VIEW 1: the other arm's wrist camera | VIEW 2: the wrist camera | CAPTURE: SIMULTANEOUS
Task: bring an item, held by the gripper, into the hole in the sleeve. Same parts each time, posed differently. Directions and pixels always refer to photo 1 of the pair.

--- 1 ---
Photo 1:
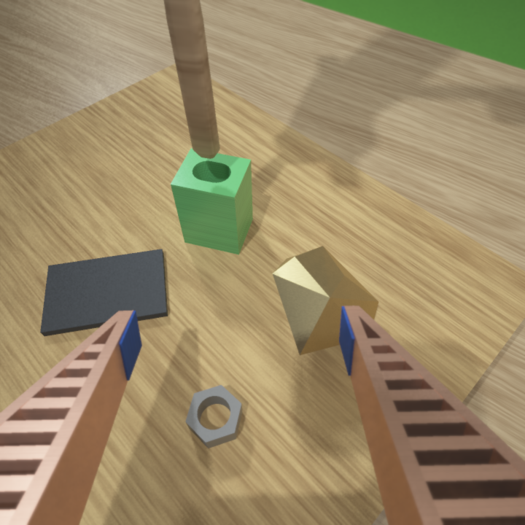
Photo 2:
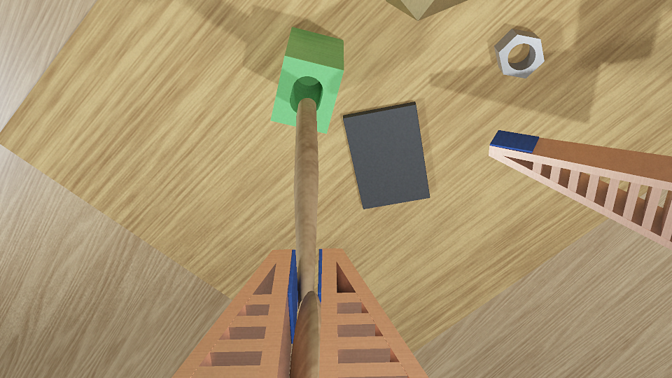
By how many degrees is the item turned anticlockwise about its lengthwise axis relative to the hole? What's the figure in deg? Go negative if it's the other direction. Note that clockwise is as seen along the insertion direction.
2.5
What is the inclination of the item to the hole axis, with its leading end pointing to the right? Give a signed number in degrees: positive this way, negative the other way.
1.2
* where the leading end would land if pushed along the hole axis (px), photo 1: (209, 172)

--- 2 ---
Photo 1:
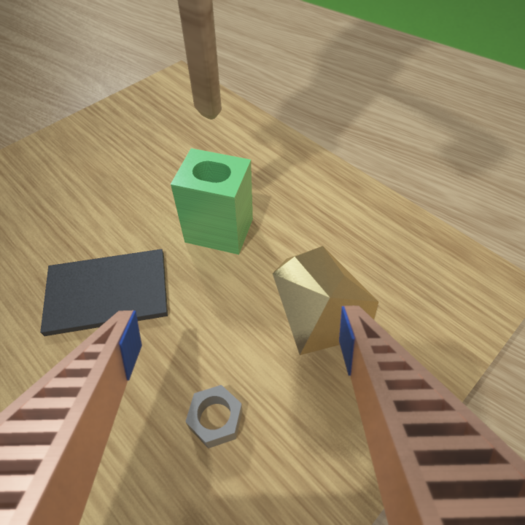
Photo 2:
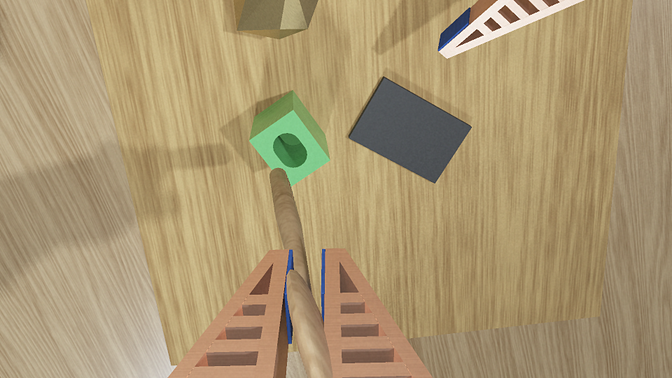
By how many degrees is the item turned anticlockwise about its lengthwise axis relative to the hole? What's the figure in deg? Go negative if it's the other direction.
-16.4
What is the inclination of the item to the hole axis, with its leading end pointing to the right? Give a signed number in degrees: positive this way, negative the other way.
0.0
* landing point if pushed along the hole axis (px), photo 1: (214, 162)

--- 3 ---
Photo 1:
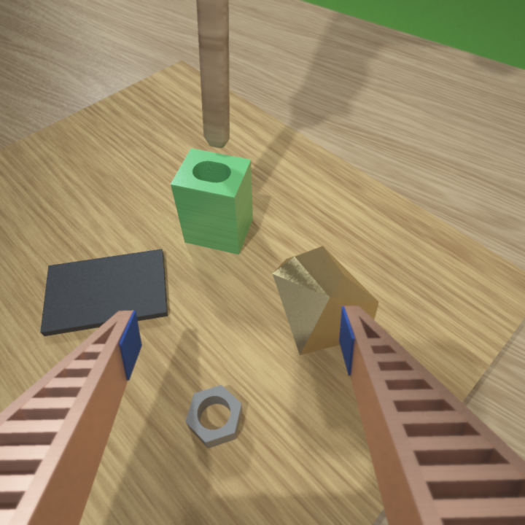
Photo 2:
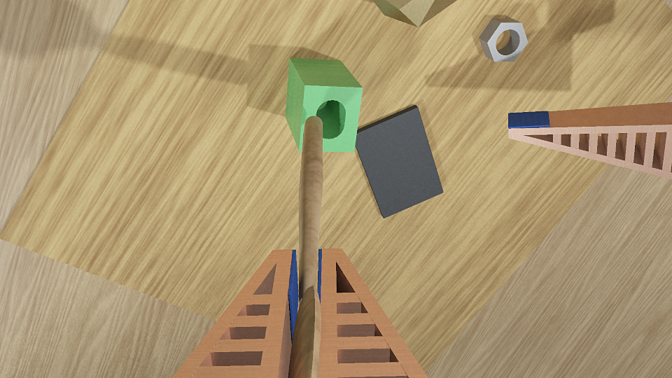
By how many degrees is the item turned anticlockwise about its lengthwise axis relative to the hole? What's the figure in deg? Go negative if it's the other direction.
-3.8
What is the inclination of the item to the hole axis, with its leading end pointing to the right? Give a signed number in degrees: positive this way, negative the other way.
-4.3
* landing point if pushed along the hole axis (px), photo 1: (218, 158)

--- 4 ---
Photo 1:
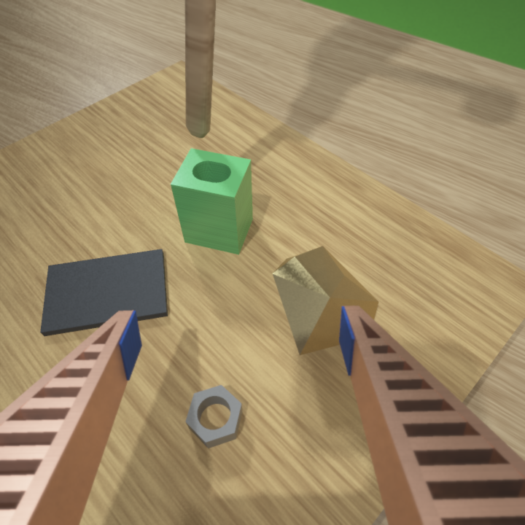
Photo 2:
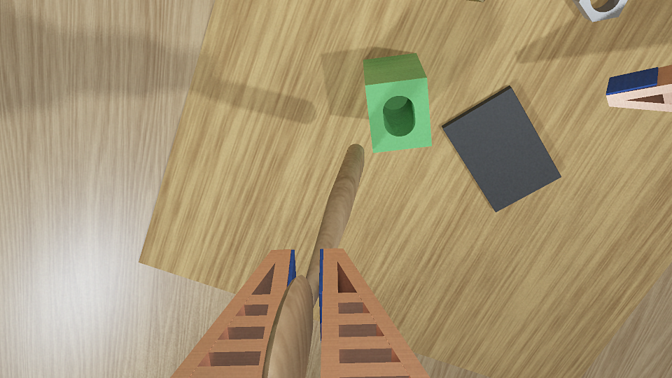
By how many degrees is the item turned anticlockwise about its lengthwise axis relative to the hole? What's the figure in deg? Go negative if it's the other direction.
-6.8
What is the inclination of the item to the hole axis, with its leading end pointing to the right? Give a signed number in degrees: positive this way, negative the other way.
-8.2
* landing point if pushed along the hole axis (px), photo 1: (198, 139)

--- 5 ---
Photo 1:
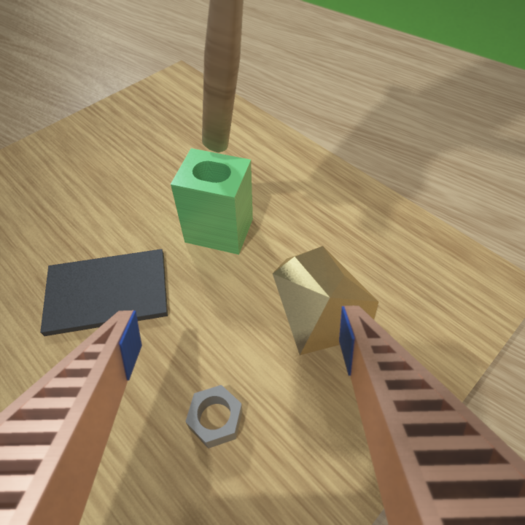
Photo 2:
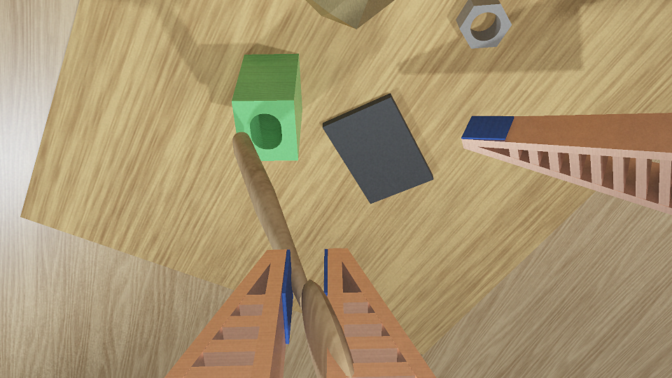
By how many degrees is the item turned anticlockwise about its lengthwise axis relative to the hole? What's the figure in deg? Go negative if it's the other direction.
0.0
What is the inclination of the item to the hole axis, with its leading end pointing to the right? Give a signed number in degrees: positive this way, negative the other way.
-5.6
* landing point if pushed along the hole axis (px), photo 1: (215, 156)

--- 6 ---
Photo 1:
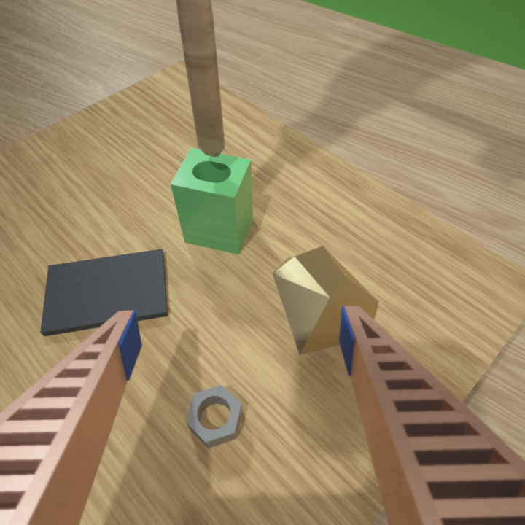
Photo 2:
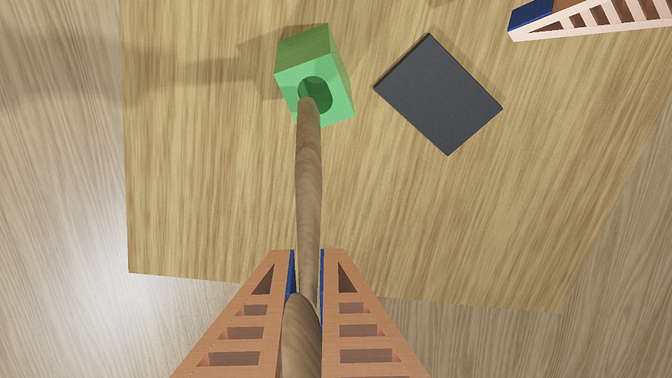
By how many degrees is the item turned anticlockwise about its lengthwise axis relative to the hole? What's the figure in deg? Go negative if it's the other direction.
0.0
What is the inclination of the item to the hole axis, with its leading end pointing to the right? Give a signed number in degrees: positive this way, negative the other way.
0.0
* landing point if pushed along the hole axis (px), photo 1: (214, 167)
